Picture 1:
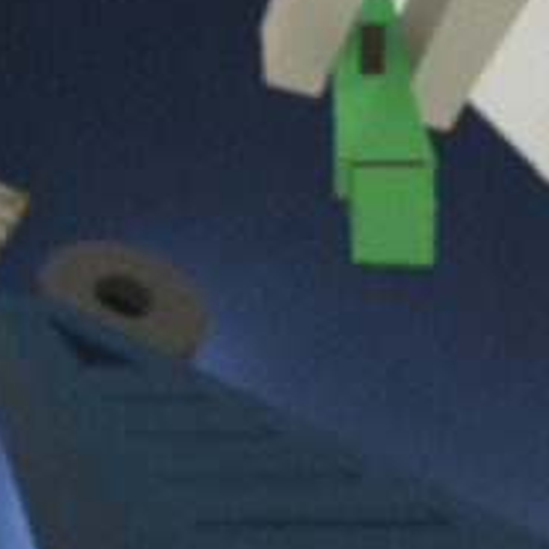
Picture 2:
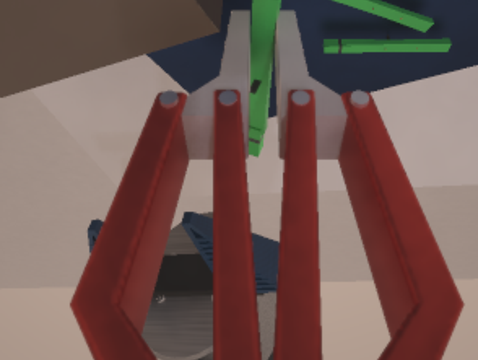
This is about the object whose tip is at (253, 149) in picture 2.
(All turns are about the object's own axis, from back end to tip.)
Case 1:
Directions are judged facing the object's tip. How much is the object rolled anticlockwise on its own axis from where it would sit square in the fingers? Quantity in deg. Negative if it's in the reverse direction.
19
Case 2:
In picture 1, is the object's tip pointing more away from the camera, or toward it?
toward
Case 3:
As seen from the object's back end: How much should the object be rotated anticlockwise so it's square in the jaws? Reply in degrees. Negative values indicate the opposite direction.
19
